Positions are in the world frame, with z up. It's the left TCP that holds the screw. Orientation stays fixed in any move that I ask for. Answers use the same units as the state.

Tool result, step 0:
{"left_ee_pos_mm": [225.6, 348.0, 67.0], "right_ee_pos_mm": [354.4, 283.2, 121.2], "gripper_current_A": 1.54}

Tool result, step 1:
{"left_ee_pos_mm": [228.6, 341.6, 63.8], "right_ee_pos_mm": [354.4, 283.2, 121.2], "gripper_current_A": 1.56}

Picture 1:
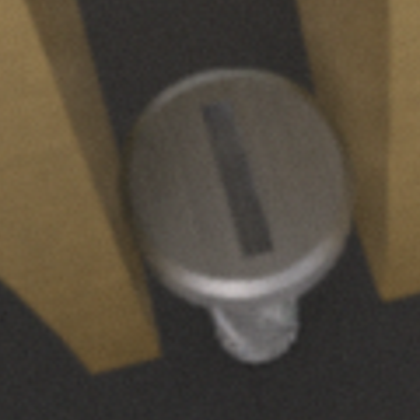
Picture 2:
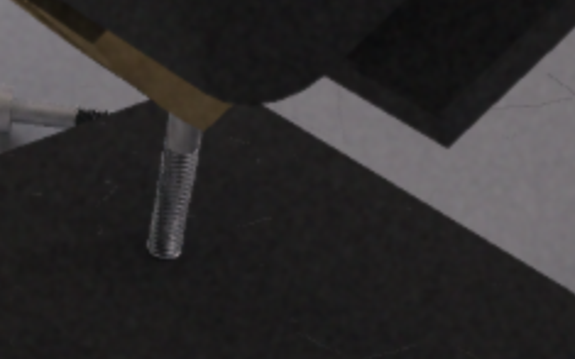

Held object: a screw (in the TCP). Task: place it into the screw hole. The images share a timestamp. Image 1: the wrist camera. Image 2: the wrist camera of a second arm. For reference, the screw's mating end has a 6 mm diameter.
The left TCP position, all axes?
[228.6, 341.6, 63.8]
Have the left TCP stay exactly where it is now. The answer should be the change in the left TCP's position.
[0.0, 0.0, 0.0]
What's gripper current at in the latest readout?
1.56 A
